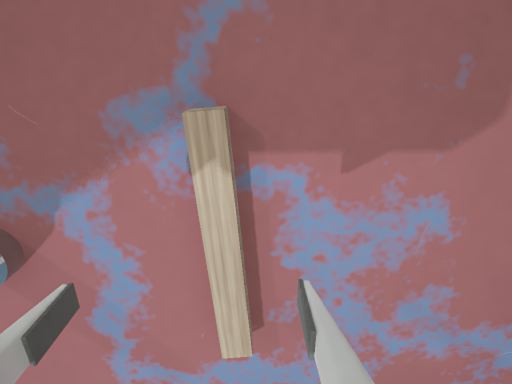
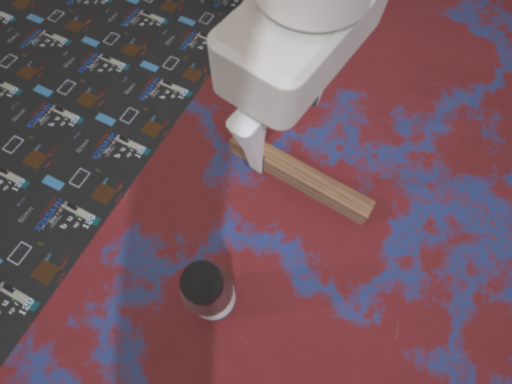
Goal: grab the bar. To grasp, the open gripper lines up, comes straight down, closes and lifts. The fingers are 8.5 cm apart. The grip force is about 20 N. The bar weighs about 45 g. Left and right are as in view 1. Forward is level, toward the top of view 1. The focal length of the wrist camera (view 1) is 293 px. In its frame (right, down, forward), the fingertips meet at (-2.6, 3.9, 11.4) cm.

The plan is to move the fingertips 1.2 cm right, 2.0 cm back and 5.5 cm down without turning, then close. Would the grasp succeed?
No.

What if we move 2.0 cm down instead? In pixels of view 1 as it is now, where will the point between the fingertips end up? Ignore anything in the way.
(196, 262)

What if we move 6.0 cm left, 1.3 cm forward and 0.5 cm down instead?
(28, 258)

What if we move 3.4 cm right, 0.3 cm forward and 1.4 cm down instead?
(273, 263)

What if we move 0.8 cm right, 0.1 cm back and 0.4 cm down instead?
(211, 288)

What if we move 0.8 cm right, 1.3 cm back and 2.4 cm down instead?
(216, 280)

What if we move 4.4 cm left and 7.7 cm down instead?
(142, 211)

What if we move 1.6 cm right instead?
(229, 292)
